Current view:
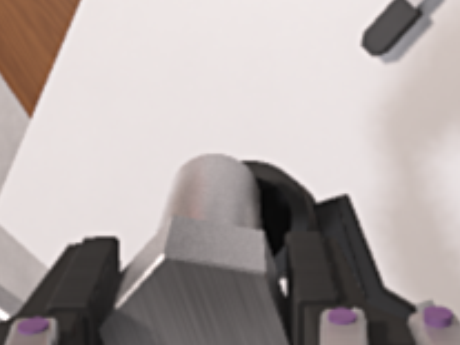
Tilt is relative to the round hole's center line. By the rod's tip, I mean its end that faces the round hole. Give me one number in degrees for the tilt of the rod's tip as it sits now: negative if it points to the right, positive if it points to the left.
+11°
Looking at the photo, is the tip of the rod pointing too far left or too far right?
It's pointing too far left.
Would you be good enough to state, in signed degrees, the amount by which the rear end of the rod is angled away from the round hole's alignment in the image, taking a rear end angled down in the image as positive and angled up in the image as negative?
+23°
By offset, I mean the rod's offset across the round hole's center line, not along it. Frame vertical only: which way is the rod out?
Toward the top
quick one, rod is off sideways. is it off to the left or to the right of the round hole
to the left
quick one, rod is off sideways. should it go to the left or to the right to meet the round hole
to the right
